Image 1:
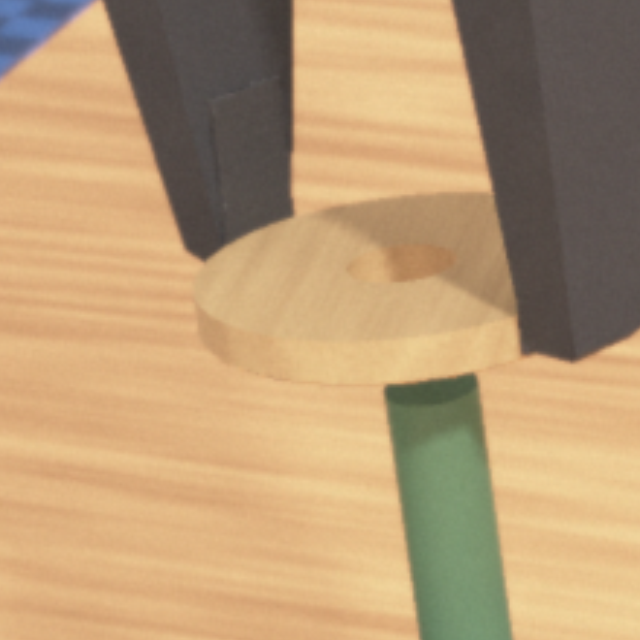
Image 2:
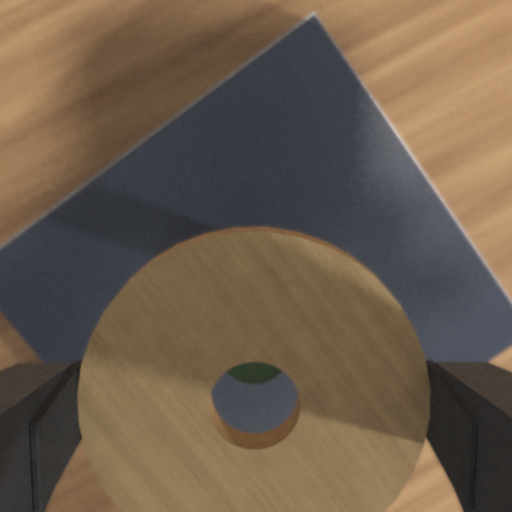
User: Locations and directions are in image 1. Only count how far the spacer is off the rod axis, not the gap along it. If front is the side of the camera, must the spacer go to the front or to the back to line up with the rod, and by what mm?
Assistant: To the back, 1 mm.
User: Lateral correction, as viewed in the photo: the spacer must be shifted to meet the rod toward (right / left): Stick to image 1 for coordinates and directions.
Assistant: Right
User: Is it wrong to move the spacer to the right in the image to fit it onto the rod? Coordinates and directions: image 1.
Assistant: No
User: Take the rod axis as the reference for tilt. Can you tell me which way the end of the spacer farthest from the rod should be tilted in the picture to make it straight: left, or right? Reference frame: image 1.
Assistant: Left
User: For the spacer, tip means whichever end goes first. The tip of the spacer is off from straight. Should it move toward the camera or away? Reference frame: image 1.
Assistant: away
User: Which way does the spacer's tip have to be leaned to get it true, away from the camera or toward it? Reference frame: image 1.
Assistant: Away
